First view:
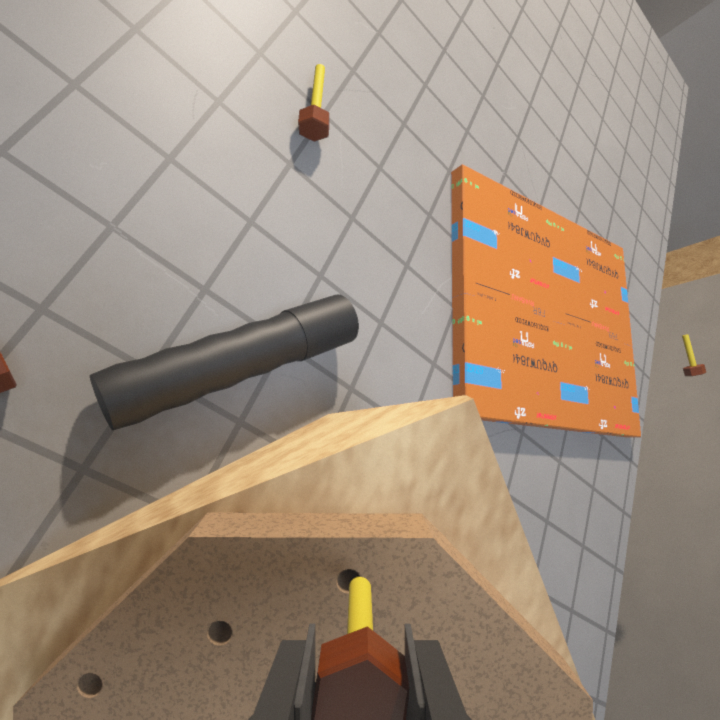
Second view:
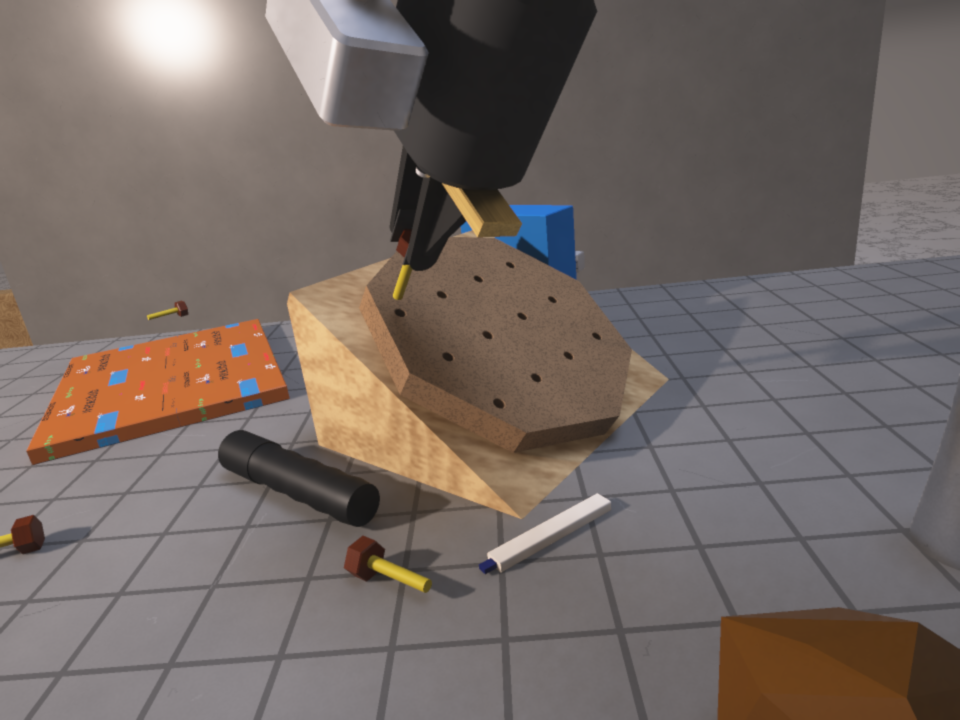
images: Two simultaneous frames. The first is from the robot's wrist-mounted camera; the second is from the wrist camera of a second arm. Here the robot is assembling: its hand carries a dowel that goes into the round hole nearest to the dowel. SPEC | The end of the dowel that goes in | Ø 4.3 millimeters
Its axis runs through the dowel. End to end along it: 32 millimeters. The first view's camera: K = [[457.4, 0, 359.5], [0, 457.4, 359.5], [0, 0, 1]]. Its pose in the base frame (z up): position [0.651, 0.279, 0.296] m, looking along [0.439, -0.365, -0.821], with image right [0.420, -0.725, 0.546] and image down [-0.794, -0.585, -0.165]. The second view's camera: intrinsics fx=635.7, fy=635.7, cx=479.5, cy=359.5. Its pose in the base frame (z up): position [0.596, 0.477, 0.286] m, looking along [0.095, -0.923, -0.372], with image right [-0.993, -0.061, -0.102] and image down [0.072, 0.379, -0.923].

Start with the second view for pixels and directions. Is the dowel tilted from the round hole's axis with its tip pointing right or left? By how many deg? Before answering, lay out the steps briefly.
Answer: Tip at (397, 296)
10 mm back along its center line: (403, 279)
If it were straight, that would be at (404, 278)
The difference has a component of 0.5 px left
At about 2.45 px/mm, that's 0.5 / 2.45 = 0.2 mm
Its tail end leans asin(0.2 / 10) = 1° that way, so its tip points right
Answer: Right, 1 degree
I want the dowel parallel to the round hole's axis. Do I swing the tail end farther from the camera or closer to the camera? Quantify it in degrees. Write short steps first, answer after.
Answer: Tip at (397, 296)
10 mm back along its center line: (403, 279)
If it were straight, that would be at (404, 278)
The difference has a component of 0.8 px closer to the camera
At about 1.42 px/mm, that's 0.8 / 1.42 = 0.6 mm
Its tail end leans asin(0.6 / 10) = 3° that way, so its tip points farther from the camera
Answer: Farther, 3 degrees
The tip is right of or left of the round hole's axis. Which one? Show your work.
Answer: Tip at (397, 296), round hole at (400, 312)
Gap along the axis ≈ 7.6 mm
Pushed straight in, it lands at (392, 309)
Its miss has a component of 7.9 px left
Scale that way ≈ 2.34 px/mm
Offset = 7.9 / 2.34 = 3.4 mm
Answer: Left
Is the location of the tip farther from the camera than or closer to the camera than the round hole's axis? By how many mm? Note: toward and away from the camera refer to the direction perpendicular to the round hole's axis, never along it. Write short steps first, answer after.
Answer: The second view: tip at (397, 296), round hole at (400, 312)
The first view: tip at (360, 588), round hole at (349, 581)
Let g be the gap along the axis, d the offset away from the second view's camera, and s the offset to the right in the second view
s ≈ -3.4 mm
In the second view it looks 6.0 mm out along the axis: 0.78 g + 0.63 d = 6.0
In the first view it looks 2.2 mm across the axis (right is positive): 0.8 d - 0.59 s = 2.2
Solving: g = 7.5 mm, d = 0.2 mm
Answer: Farther, 0.2 mm
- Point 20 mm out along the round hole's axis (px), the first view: (350, 642)
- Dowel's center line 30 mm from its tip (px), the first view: (360, 700)
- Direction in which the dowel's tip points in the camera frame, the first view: [0.00, 0.00, 1.00]
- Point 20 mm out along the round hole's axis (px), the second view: (413, 277)
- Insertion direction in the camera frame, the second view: [-0.35, 0.68, 0.64]
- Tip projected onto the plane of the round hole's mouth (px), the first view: (358, 568)
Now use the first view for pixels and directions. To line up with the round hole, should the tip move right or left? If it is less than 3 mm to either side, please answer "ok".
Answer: ok
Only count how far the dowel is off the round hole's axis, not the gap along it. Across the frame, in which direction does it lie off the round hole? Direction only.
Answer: right
